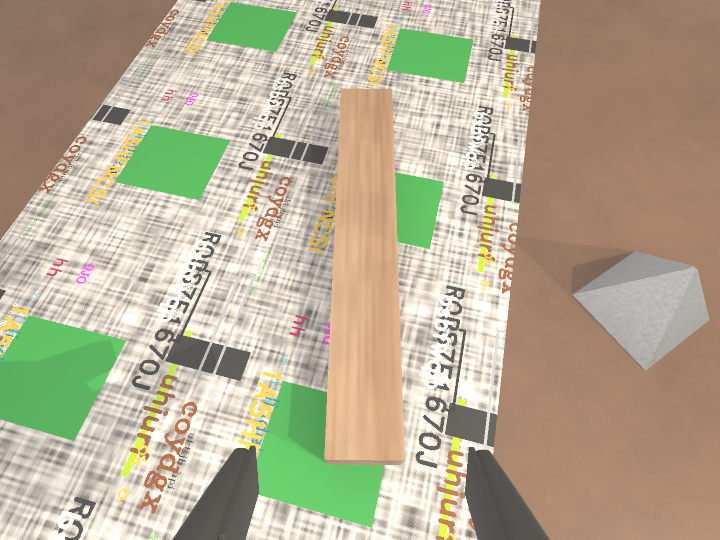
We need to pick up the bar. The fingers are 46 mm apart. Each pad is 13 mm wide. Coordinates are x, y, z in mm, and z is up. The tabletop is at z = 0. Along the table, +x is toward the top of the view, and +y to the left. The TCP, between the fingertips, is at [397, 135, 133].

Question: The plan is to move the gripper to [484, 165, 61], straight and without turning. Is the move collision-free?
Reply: Yes

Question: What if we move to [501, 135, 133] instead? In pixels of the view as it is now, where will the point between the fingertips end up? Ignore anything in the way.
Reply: [361, 125]

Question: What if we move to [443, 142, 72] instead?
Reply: [345, 353]
